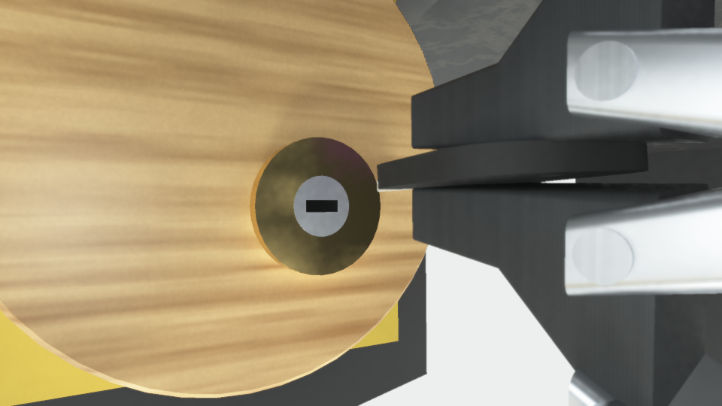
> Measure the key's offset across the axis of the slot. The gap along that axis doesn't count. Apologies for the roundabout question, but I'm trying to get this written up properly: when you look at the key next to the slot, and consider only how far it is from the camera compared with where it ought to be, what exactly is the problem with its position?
It's too far from the camera

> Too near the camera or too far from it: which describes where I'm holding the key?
Too far from it.

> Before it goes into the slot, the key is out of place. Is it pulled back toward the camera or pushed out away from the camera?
Pushed out

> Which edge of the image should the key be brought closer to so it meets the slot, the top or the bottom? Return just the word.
bottom

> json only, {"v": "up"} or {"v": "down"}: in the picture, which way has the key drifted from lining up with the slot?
{"v": "up"}

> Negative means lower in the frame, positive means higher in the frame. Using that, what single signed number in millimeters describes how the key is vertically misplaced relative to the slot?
+3.3 mm

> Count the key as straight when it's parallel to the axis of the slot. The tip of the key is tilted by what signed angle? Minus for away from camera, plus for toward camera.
-7°

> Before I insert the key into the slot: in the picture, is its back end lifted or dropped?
Lifted

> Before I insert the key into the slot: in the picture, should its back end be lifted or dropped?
Dropped

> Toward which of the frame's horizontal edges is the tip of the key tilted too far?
Toward the bottom edge
